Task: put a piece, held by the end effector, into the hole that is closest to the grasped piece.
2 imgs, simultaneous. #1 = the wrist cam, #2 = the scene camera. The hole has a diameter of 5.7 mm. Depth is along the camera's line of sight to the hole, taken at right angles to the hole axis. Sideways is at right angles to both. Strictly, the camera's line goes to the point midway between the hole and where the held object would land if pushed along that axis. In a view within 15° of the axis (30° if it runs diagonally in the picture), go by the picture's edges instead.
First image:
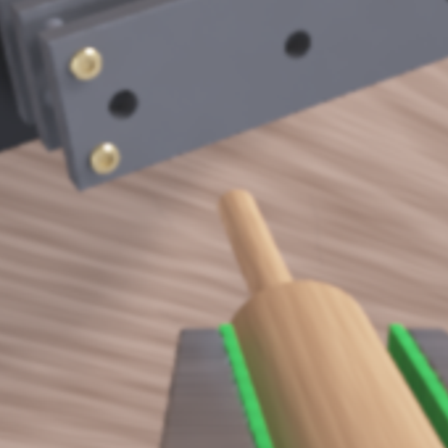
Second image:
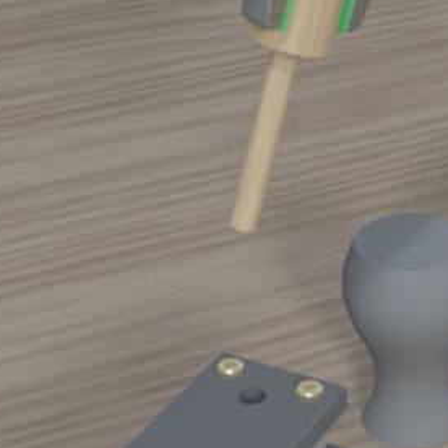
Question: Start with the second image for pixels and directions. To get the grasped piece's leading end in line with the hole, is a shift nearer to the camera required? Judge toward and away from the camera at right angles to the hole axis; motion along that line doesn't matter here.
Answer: No
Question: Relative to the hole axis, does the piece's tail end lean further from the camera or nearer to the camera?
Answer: Further
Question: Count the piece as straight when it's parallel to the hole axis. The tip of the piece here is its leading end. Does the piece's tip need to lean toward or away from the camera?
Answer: It needs to lean away from the camera.
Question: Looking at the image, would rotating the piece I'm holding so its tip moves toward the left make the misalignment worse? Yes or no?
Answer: Yes
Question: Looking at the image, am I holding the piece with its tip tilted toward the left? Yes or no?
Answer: Yes
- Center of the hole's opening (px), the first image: (123, 104)
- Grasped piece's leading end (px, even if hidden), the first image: (234, 204)
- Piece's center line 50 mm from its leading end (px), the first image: (334, 434)
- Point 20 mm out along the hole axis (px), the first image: (173, 154)
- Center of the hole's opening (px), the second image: (252, 395)
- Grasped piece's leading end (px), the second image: (241, 230)
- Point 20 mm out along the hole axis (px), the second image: (244, 313)
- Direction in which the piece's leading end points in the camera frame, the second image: [-0.27, 0.91, 0.32]
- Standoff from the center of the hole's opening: 39.0 mm
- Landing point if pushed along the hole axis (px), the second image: (257, 398)
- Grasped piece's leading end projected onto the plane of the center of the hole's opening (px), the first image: (123, 97)
